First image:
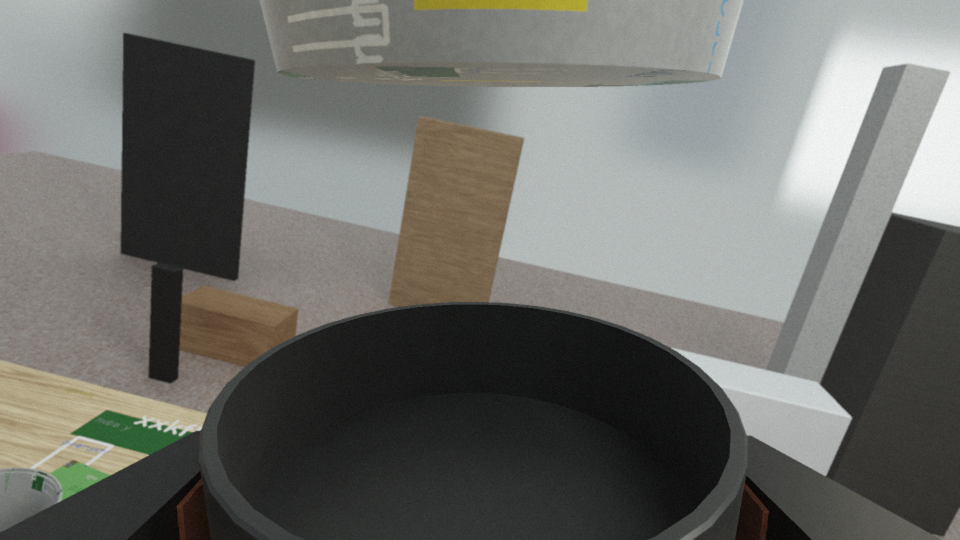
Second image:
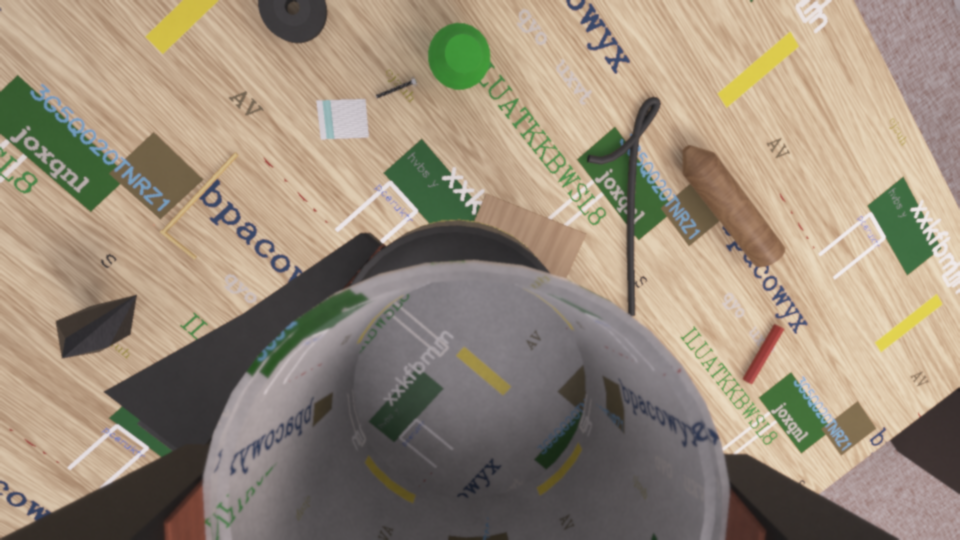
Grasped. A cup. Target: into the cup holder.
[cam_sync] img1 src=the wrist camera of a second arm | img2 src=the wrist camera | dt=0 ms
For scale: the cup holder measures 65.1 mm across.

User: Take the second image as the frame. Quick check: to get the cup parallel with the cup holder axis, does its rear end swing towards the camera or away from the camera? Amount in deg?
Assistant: 0.0°
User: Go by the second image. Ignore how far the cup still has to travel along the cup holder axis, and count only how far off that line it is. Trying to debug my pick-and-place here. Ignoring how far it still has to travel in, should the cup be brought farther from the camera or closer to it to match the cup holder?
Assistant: Farther
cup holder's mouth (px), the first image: (475,384)
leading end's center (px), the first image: (497,79)
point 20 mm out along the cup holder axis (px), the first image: (476,243)
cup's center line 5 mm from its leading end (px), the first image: (497,36)
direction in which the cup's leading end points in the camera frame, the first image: [-0.01, 0.96, 0.28]
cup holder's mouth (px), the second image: (454,343)
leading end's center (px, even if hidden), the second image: (470,388)
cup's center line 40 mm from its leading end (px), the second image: (467,489)
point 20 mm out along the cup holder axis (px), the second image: (451,366)
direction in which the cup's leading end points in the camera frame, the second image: [-0.01, -0.16, 0.99]
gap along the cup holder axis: 40 mm
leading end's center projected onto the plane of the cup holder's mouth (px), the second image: (471,337)
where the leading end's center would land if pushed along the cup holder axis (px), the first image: (491,369)
